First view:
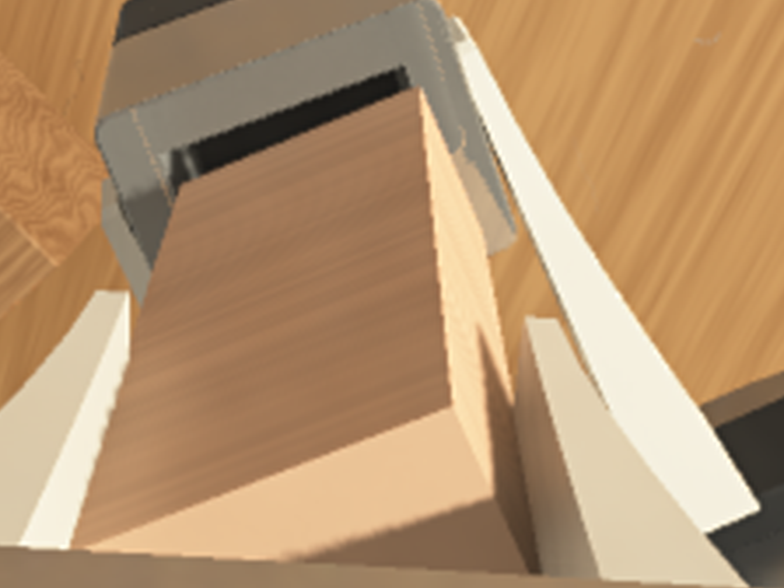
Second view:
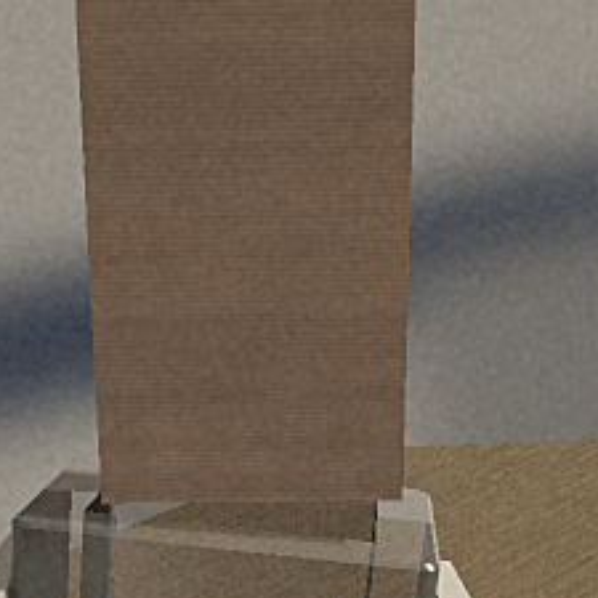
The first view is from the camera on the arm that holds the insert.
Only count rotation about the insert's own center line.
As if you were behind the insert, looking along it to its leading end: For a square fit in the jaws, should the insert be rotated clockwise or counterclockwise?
clockwise

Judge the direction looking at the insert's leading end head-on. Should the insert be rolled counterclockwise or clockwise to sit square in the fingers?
counterclockwise
